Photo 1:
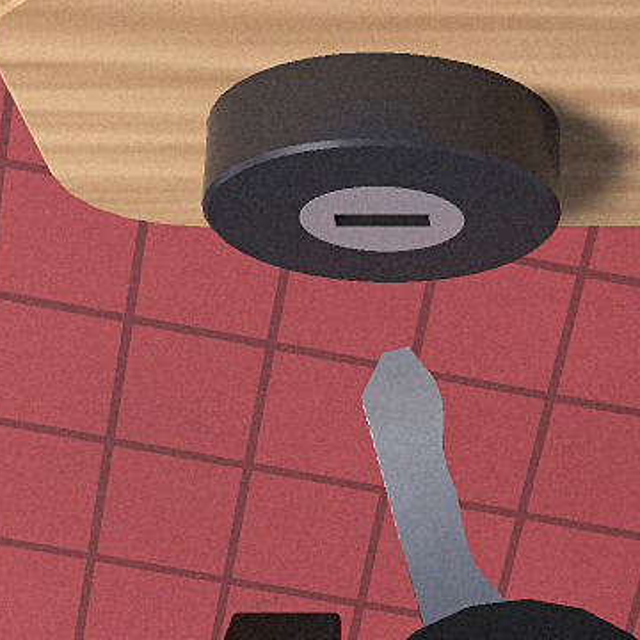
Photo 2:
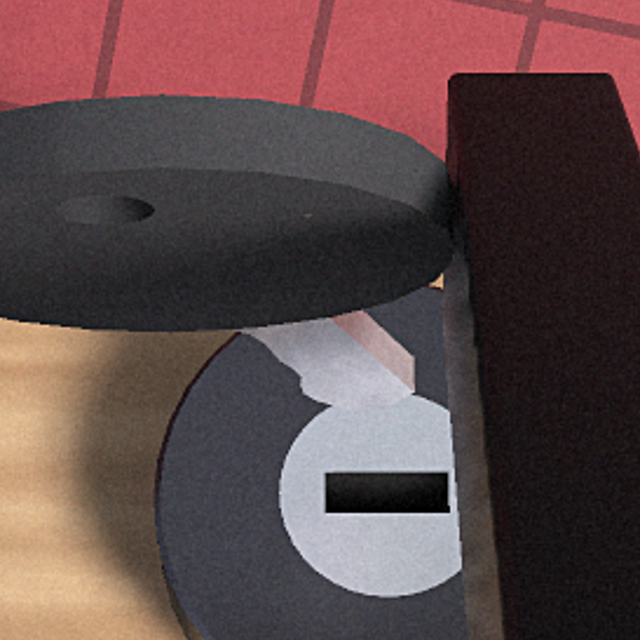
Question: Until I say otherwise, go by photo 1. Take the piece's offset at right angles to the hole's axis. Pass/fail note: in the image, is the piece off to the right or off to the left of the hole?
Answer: Off to the right

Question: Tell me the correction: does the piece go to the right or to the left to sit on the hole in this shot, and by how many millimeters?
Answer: To the left, 1.4 millimeters

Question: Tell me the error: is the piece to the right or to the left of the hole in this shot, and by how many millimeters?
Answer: To the right, 1.4 millimeters

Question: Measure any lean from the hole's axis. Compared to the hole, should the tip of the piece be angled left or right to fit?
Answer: Right.

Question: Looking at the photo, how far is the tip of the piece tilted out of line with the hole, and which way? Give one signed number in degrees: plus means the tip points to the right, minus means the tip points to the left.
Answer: -15°

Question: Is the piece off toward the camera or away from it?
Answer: away

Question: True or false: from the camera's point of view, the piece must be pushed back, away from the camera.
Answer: False

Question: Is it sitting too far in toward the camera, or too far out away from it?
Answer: Too far out away from it

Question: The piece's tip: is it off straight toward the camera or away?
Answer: Away, by 9°.

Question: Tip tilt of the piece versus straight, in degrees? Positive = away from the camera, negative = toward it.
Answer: +9°

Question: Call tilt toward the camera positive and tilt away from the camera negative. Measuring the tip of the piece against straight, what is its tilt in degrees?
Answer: -9°
